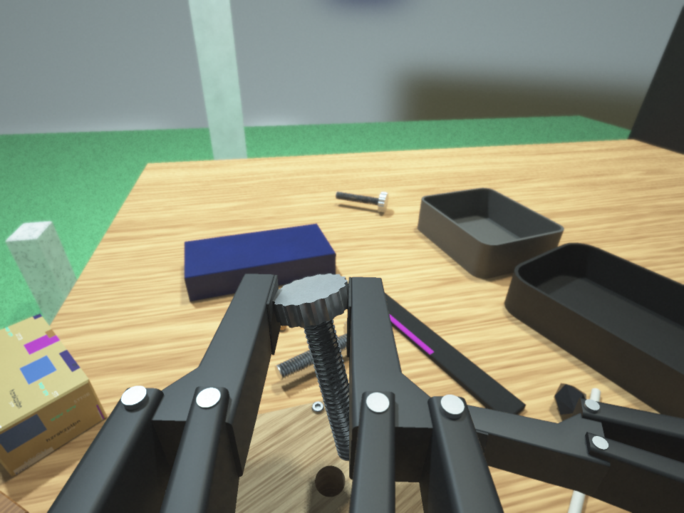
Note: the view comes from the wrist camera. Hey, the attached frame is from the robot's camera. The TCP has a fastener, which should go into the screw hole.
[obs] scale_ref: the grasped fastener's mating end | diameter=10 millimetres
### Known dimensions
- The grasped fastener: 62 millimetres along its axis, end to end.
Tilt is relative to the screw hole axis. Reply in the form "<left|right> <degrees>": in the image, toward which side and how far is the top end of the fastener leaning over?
left 14
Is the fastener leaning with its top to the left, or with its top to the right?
Top to the left
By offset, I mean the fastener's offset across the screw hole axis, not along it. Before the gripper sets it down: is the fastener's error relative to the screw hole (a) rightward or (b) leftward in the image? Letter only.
a
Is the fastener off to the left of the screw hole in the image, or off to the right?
It's off to the right.
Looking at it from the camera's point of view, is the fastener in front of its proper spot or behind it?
behind
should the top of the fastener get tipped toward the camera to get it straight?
yes
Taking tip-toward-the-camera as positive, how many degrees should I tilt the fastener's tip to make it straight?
-16 degrees
